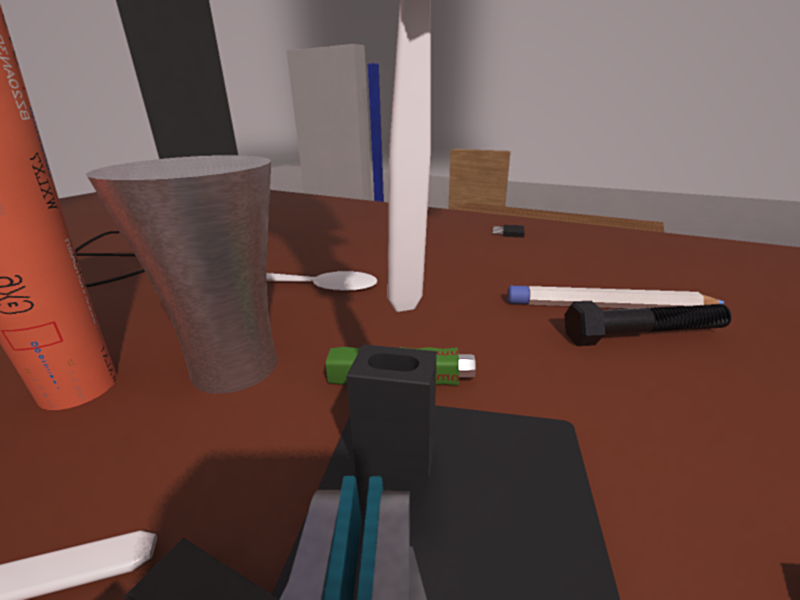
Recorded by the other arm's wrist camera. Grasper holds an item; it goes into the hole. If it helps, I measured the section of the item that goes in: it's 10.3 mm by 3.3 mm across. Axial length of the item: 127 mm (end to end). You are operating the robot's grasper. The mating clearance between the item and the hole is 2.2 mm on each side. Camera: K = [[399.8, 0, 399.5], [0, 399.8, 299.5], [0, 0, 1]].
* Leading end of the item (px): (404, 308)
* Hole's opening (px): (393, 362)
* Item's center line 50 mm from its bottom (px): (411, 118)
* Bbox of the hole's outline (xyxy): [367, 353, 419, 371]
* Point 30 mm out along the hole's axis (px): (390, 263)
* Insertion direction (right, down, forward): [0.02, 0.90, 0.44]
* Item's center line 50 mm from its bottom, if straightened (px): (401, 118)
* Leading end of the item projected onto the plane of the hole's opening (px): (405, 345)

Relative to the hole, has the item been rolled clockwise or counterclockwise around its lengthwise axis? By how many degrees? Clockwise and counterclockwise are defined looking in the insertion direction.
Counterclockwise, 31°

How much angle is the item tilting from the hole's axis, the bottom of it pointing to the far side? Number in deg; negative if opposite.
1

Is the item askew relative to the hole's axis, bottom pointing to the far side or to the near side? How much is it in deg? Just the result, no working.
Far side, 1°

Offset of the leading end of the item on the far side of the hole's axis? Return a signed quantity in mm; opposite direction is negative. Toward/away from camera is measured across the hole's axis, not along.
8.2

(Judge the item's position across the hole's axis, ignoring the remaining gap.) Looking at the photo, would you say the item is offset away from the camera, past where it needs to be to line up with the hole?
Yes
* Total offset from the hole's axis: 9.0 mm
